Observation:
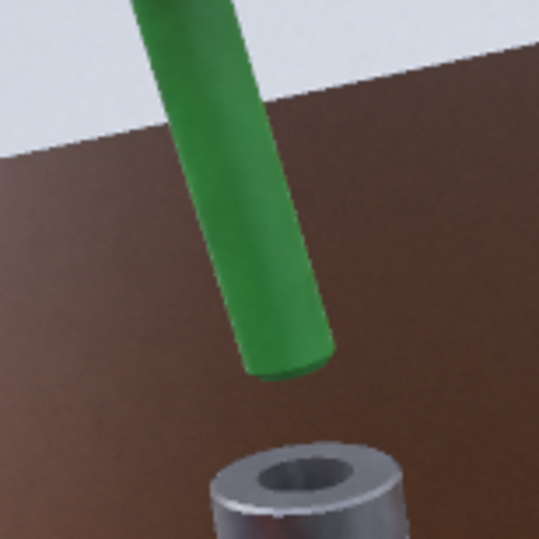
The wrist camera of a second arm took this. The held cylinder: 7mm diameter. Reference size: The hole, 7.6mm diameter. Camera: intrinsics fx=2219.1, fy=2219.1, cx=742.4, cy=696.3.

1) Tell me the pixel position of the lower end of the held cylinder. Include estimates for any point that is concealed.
(293,369)

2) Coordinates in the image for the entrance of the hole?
(305,474)

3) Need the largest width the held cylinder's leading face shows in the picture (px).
69 px

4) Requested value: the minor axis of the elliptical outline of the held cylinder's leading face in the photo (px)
16 px

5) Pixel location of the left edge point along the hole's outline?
(256,479)

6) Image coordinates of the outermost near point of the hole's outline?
(307,491)

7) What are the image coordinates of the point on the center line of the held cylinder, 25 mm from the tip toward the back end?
(194,41)

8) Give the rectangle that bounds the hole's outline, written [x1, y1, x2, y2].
[256, 457, 354, 492]

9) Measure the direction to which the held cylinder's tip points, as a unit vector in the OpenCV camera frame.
[0.21, 0.89, 0.41]

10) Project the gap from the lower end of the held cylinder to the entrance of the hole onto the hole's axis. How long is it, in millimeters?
9 mm

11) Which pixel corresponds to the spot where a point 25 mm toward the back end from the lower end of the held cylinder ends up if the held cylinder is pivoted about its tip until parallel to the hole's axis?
(250,36)

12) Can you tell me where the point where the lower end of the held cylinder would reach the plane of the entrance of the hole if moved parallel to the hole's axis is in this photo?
(307,473)

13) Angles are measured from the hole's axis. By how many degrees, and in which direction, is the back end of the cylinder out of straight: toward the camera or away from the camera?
4°, away from the camera

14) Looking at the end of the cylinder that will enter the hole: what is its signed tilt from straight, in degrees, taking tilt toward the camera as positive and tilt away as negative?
4°

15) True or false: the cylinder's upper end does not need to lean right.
false
